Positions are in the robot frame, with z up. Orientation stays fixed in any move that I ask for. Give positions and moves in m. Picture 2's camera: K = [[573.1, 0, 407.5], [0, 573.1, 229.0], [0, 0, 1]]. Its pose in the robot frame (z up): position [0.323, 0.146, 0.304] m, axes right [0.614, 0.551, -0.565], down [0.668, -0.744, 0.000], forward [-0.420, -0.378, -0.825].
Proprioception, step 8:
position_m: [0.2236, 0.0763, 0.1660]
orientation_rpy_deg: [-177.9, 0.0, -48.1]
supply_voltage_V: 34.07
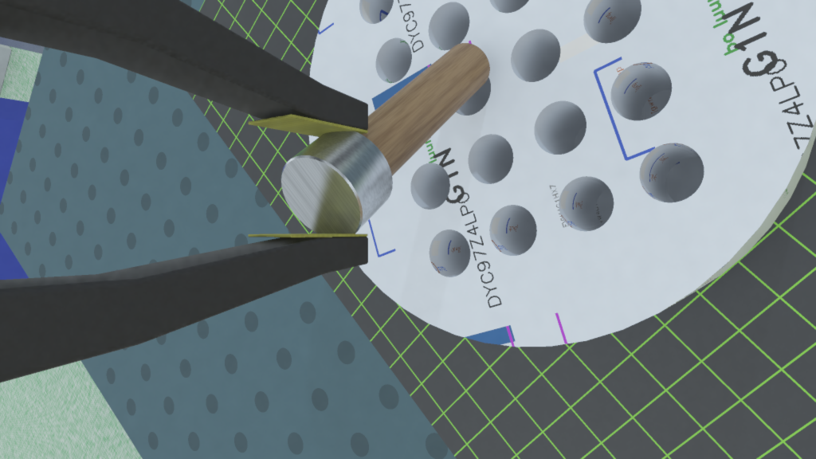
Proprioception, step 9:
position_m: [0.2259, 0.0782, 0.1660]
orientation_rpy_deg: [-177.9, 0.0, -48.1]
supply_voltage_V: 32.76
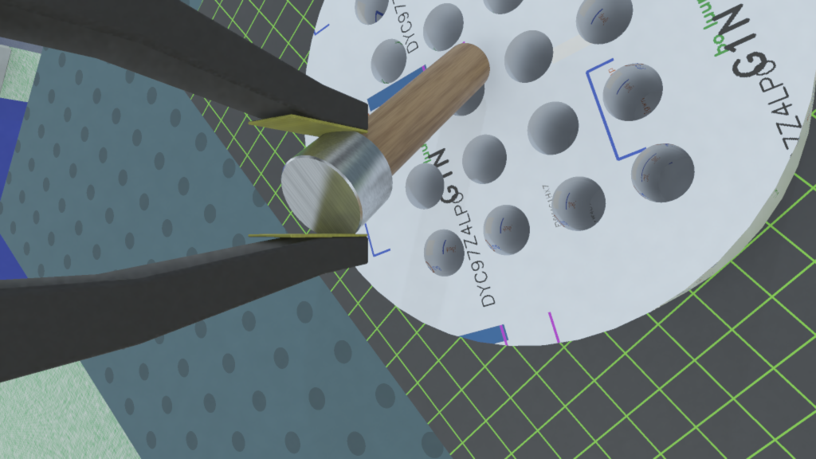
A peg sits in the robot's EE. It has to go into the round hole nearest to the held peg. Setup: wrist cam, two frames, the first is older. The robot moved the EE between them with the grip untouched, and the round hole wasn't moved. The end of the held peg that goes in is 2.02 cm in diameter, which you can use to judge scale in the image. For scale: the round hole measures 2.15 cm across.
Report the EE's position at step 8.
[0.2236, 0.0763, 0.1660]

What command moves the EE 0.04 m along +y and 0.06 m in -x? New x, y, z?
[0.1659, 0.1182, 0.1660]
